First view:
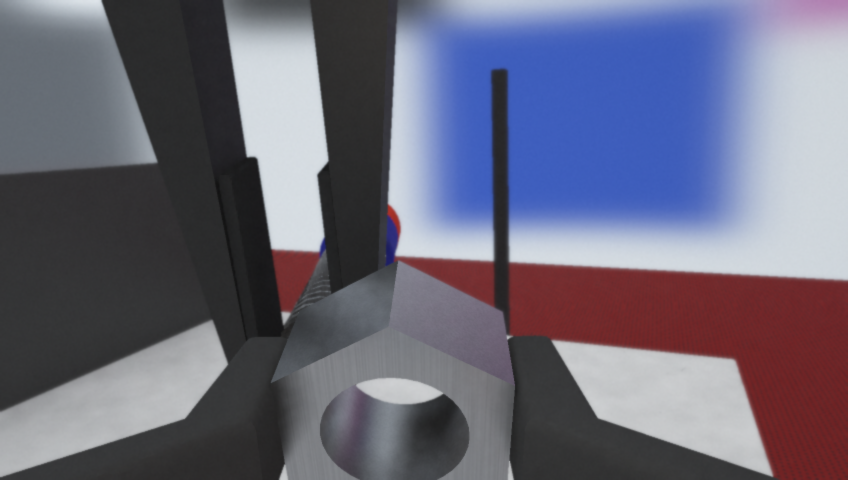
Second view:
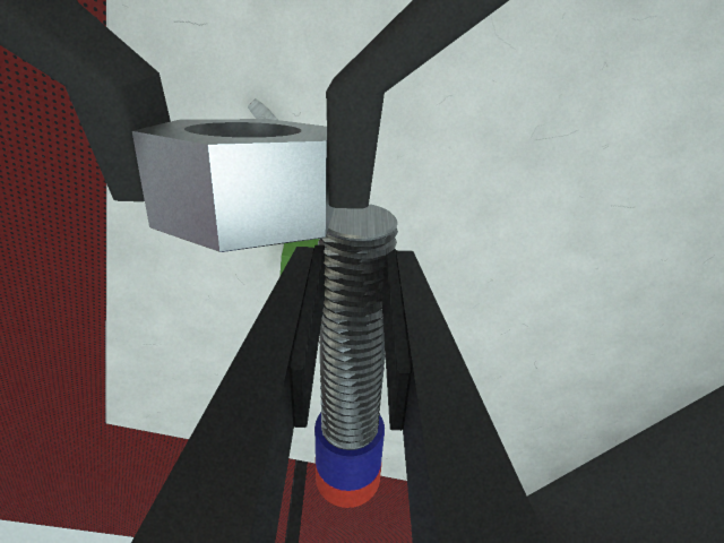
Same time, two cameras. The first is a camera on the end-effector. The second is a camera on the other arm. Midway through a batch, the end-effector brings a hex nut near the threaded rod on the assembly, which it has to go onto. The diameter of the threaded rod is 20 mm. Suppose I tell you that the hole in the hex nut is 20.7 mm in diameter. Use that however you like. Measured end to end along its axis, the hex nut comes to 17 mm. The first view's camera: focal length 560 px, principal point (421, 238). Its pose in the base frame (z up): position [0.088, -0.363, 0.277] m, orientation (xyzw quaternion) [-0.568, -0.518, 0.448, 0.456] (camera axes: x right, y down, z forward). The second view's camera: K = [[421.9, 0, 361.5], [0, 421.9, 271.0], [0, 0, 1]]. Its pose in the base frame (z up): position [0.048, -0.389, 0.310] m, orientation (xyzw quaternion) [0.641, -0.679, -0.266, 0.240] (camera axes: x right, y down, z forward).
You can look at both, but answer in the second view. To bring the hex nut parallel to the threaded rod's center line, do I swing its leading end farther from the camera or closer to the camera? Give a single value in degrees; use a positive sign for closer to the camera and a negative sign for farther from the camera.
-7

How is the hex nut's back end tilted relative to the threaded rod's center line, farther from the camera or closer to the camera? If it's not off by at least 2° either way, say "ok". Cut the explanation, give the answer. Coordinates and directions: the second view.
farther

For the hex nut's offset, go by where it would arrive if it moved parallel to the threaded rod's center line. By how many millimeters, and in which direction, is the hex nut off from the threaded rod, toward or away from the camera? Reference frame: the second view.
13.0 mm toward the camera

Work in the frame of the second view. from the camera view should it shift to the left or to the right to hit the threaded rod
to the right

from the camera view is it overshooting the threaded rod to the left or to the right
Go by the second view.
to the left
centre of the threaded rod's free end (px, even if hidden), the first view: (295, 412)
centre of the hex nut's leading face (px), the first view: (402, 356)
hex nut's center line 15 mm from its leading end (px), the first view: (395, 425)
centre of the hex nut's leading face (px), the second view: (251, 217)
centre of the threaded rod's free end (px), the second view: (358, 217)
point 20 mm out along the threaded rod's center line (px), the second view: (361, 133)
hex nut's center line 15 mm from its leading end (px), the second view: (245, 140)
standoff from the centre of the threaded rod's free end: 6.6 mm
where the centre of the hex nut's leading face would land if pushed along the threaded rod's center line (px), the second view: (254, 246)
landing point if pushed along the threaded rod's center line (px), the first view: (404, 336)
